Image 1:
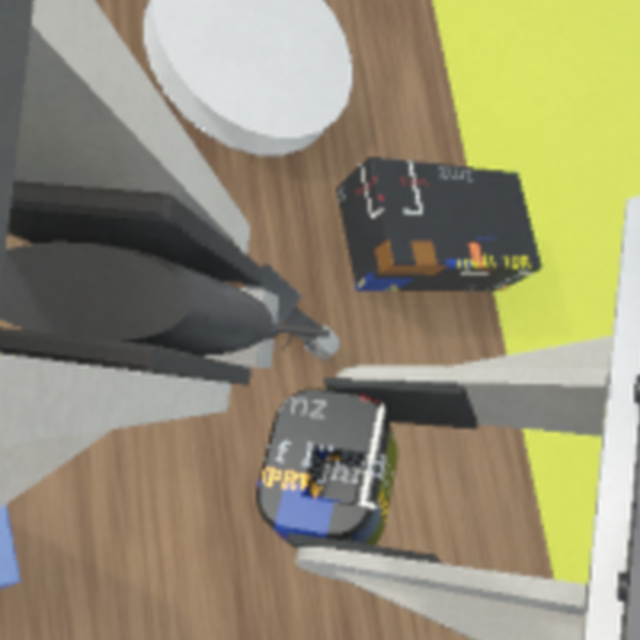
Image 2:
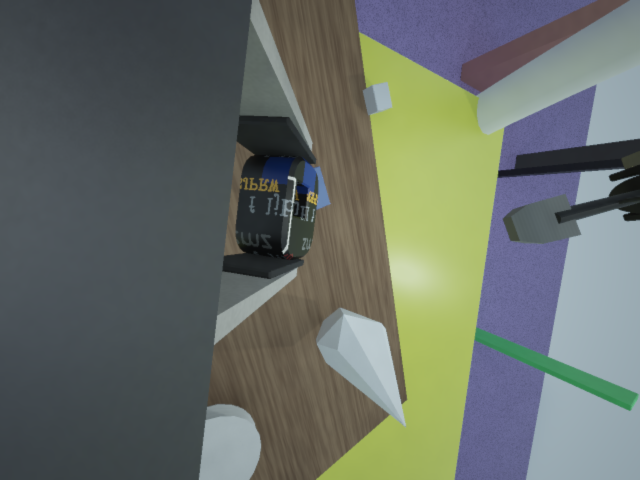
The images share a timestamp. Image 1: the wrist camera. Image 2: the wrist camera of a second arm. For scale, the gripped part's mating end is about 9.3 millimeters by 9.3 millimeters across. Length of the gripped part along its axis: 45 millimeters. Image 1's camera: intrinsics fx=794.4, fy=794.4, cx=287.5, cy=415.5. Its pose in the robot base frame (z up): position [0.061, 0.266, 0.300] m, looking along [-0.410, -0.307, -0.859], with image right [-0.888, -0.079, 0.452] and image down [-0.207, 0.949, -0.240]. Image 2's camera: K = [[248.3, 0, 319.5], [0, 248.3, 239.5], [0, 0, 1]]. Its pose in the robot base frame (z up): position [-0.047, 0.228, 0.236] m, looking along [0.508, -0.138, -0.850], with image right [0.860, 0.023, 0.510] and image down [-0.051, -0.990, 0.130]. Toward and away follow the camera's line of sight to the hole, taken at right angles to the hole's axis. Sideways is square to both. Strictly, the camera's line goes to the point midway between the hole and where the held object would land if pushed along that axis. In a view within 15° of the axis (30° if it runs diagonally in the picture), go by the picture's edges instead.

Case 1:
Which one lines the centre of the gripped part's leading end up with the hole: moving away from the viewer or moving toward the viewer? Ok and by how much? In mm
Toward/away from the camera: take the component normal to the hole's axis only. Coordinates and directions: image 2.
toward, 1.5 mm
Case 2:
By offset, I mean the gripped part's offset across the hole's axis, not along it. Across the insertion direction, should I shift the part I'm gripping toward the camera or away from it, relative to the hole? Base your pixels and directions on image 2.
I should shift it toward the camera.
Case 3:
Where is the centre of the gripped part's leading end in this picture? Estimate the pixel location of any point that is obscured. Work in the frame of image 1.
(248, 330)
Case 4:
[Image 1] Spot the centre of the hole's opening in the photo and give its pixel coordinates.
(333, 474)
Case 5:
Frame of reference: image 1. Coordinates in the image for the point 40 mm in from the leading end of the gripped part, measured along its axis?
(106, 298)
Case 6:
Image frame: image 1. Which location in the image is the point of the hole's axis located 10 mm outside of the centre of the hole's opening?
(323, 457)
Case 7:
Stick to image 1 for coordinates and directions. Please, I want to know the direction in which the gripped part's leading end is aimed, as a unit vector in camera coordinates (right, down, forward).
[0.26, -0.03, 0.97]
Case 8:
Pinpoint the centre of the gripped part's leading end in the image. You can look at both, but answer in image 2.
(510, 229)
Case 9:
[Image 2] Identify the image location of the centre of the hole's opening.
(302, 201)
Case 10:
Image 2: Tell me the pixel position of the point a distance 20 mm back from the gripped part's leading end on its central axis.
(616, 201)
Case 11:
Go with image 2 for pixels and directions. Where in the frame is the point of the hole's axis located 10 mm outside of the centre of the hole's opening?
(333, 203)
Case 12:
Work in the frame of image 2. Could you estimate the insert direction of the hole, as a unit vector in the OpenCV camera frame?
[-0.95, -0.13, 0.30]
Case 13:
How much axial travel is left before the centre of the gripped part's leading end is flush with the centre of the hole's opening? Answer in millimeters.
54.9 mm
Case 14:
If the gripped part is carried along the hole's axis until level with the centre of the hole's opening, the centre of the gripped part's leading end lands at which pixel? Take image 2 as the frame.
(303, 209)
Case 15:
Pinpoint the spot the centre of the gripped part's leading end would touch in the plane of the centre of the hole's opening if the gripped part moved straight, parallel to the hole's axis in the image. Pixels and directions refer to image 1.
(327, 462)
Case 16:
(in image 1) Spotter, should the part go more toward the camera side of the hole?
Yes
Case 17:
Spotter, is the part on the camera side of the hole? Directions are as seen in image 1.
No
